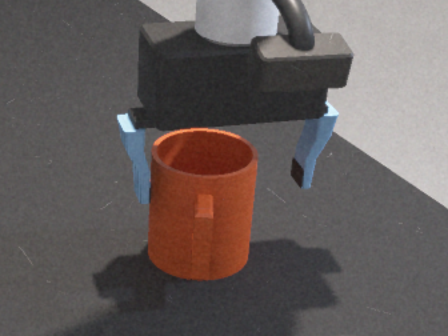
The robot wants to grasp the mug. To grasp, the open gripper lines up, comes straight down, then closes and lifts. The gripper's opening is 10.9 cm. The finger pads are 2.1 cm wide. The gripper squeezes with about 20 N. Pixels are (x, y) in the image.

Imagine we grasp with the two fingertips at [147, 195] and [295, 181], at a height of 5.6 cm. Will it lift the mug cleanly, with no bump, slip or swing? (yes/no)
yes
